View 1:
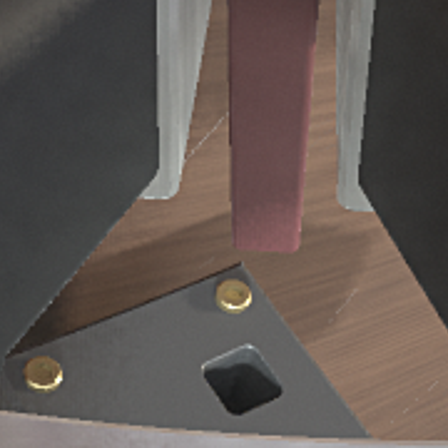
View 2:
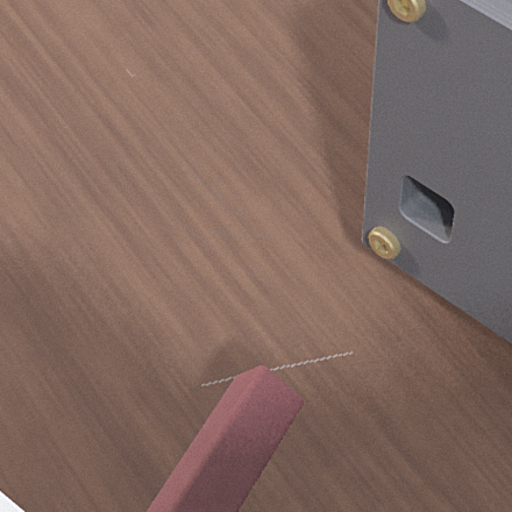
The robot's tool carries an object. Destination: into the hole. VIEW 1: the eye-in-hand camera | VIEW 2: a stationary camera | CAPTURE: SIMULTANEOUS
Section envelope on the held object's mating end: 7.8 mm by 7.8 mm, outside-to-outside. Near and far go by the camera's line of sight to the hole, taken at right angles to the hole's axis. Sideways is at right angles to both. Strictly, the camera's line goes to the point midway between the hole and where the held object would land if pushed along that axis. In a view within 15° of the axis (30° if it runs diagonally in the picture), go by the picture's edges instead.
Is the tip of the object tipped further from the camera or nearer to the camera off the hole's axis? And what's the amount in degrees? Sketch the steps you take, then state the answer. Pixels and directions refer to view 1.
Tip at (266, 221)
30 mm back along its center line: (271, 75)
If it were straight, that would be at (326, 46)
The difference has a component of 39.8 px nearer to the camera
At about 7.11 px/mm, that's 39.8 / 7.11 = 5.6 mm
Its back end leans asin(5.6 / 30) = 11° that way, so its tip points further from the camera
=> Further, 11 deg

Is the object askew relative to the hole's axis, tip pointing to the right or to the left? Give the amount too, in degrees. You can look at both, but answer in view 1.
Right, 8 deg

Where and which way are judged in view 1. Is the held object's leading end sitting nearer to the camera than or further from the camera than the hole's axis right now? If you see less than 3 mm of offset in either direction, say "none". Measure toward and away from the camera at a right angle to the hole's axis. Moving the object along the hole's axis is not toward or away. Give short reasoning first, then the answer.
View 1: tip at (266, 221), hole at (242, 379)
View 2: tip at (269, 390), hole at (425, 209)
Let g be the gap along the axis, d the offset away from view 1's camera, and s the offset to the right in view 1
s ≈ -4.0 mm
In view 1 it looks 18.5 mm out along the axis: 0.5 g + 0.87 d + 0.02 s = 18.5
In view 2 it looks 30.8 mm out along the axis: 0.85 g + 0.48 d - 0.24 s = 30.8
Solving: g = 34.1 mm, d = 1.7 mm
=> none

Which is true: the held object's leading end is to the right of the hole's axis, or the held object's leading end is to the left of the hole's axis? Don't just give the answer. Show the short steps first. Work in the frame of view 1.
Tip at (266, 221), hole at (242, 379)
Gap along the axis ≈ 34.4 mm
Pushed straight in, it lands at (218, 360)
Its miss has a component of 29.0 px to the left
Scale that way ≈ 7.21 px/mm
Offset = 29.0 / 7.21 = 4.0 mm
=> Left

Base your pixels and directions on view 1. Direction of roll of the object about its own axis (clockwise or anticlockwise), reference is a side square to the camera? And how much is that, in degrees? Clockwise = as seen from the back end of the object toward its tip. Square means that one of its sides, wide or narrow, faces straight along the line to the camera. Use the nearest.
Clockwise, 2 deg

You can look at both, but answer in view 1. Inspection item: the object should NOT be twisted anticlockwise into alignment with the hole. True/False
False
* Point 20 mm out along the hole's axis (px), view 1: (271, 307)
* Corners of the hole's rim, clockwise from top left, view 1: (198, 367), (251, 343), (286, 391), (232, 417)
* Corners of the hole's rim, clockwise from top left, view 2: (402, 172), (454, 205), (448, 245), (398, 213)
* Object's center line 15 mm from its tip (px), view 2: (211, 481)
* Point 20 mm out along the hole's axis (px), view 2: (334, 297)
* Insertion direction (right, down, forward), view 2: [0.63, -0.57, 0.53]
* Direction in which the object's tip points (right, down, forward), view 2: [0.43, -0.65, 0.62]
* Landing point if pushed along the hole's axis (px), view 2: (430, 232)

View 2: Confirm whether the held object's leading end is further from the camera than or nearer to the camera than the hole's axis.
Further

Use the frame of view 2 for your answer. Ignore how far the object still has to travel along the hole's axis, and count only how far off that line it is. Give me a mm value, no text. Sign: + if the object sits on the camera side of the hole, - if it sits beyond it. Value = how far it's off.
-3.3
